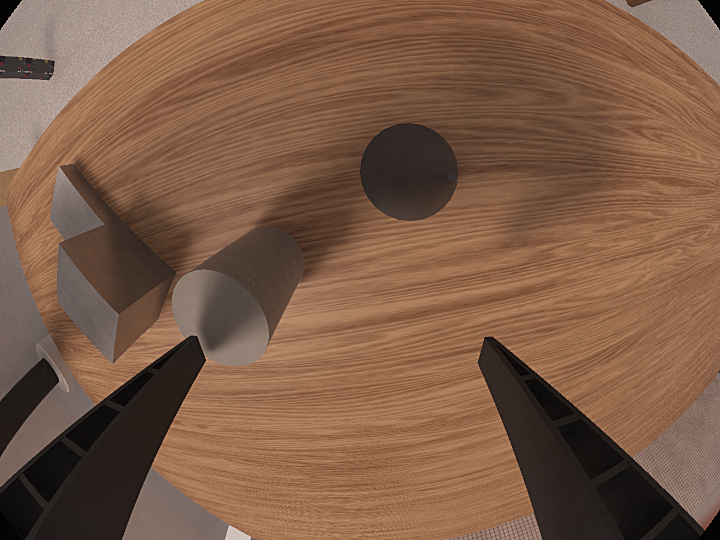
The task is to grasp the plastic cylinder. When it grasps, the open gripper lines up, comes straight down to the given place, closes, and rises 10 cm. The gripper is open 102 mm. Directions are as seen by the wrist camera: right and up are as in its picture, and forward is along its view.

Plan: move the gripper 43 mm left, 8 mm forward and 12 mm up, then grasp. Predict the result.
It's held firmly, and lifts cleanly.

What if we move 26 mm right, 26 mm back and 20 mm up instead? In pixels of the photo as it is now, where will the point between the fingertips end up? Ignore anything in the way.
(435, 310)

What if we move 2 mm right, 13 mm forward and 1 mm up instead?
(342, 344)

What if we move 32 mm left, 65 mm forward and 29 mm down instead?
(292, 367)
